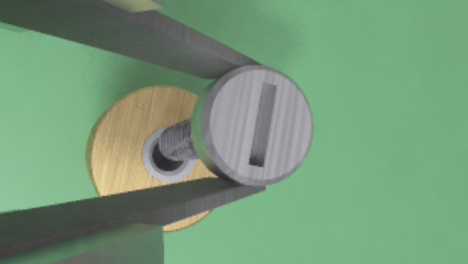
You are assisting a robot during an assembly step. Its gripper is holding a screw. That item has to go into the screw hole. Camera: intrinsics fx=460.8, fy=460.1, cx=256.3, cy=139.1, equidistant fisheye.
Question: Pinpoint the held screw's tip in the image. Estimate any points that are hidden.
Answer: x=175, y=142
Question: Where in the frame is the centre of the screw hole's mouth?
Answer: x=169, y=154
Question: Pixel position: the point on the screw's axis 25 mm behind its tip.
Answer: x=189, y=139
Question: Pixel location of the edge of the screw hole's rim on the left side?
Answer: x=152, y=155
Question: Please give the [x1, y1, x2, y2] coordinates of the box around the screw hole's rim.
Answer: [152, 137, 186, 171]
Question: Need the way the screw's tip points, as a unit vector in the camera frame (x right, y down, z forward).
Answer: [-0.39, 0.05, 0.92]
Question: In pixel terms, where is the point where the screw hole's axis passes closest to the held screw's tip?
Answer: x=179, y=156
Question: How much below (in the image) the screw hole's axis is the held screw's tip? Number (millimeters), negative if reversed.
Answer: -6.1
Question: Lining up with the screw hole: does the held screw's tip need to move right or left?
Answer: right
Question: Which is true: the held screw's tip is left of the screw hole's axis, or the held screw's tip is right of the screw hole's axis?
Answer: left
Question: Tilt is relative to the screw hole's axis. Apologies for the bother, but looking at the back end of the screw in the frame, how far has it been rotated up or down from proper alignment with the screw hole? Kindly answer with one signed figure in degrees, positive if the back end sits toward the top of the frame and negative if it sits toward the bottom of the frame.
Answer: +3°
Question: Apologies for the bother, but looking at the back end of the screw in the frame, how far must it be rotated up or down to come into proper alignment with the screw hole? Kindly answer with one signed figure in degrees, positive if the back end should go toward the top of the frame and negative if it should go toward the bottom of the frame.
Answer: -3°
